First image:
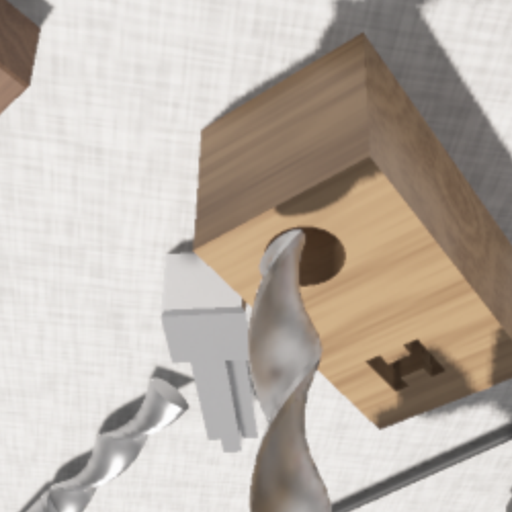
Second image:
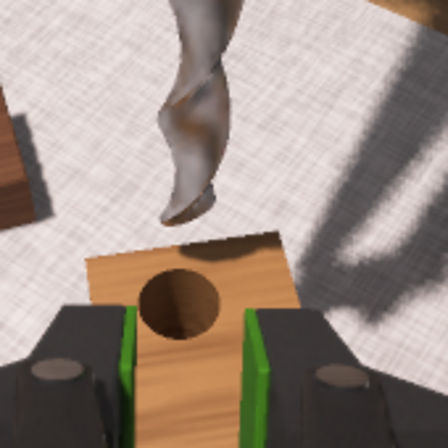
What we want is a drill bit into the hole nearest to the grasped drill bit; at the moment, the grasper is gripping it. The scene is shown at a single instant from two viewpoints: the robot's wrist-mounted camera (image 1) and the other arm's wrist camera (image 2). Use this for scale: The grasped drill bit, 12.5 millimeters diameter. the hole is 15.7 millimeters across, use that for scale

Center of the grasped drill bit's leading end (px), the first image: x=282, y=253
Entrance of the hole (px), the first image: x=304, y=257
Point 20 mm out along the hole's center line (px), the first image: x=305, y=337
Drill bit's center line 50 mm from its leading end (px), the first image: x=289, y=492
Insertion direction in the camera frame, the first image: [0.00, -0.86, 0.52]
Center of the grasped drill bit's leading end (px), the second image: x=187, y=208
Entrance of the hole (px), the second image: x=179, y=303
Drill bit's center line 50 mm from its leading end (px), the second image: x=201, y=10
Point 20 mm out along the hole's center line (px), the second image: x=179, y=244
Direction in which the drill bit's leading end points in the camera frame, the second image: [0.01, 0.56, 0.83]
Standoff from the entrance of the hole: 12.2 mm
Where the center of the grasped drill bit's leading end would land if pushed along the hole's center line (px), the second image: x=187, y=245
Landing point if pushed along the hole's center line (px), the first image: x=282, y=204
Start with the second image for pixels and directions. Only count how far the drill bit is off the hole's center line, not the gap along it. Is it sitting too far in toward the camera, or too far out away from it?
Too far out away from it
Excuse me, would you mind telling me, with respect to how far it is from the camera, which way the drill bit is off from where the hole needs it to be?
Too far from the camera
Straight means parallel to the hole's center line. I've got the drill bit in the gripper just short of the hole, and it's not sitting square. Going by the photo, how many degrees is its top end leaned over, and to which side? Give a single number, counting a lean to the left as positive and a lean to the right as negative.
-1.5°
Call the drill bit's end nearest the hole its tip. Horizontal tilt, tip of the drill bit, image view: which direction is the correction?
Right
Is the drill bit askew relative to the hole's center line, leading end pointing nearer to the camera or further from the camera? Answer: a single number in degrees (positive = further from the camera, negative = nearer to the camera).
0.8
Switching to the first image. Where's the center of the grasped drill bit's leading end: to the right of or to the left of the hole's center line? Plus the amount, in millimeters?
Left, 4.2 mm
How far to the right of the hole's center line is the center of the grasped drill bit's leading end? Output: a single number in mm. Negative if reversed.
-4.2
